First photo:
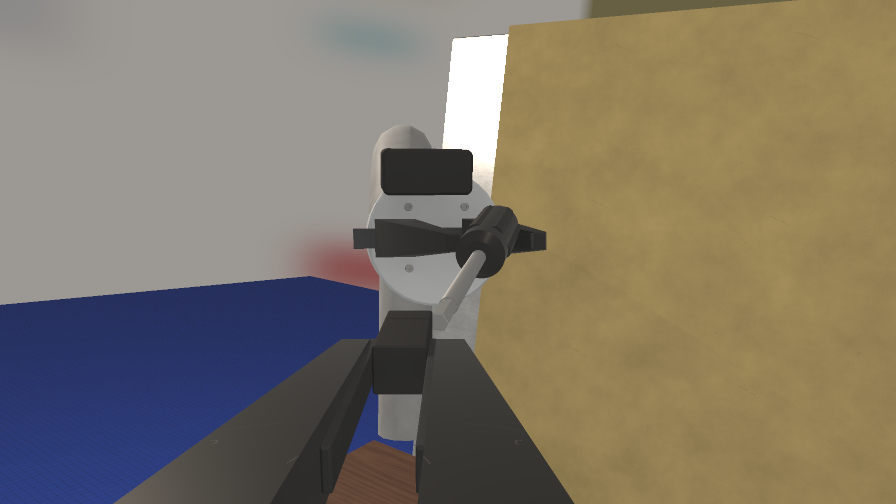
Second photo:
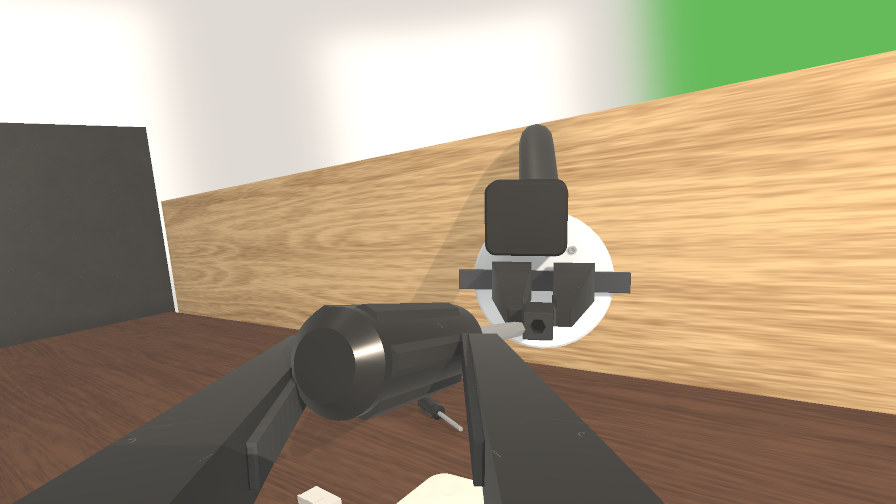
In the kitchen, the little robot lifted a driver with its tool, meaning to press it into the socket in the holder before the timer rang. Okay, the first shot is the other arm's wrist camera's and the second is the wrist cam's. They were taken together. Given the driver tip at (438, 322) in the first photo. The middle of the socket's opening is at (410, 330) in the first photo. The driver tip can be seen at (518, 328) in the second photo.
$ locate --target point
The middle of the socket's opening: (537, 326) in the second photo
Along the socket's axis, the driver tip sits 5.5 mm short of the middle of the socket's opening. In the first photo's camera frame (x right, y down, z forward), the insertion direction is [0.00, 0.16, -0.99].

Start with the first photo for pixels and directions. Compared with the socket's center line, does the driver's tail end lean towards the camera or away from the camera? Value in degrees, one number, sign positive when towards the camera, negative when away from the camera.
10

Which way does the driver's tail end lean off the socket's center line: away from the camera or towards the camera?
Towards

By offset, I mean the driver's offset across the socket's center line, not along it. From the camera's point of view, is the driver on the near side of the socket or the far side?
The near side.

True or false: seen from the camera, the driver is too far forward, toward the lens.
True

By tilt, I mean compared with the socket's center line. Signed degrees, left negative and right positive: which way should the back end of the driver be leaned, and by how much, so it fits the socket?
-11°

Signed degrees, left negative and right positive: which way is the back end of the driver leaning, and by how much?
+11°

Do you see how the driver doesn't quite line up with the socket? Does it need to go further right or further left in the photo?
It needs to go further left.

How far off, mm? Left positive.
-5.9 mm
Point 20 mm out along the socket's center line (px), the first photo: (416, 306)
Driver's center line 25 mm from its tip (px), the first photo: (460, 286)
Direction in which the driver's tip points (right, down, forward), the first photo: [-0.22, 0.28, -0.93]
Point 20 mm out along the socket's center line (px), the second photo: (536, 339)
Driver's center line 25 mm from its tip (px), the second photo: (492, 333)
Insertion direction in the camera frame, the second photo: [0.18, -0.05, 0.98]
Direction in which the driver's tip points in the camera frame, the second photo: [0.39, 0.08, 0.92]
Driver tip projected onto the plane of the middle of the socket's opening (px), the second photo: (519, 325)
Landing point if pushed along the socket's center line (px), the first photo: (437, 329)
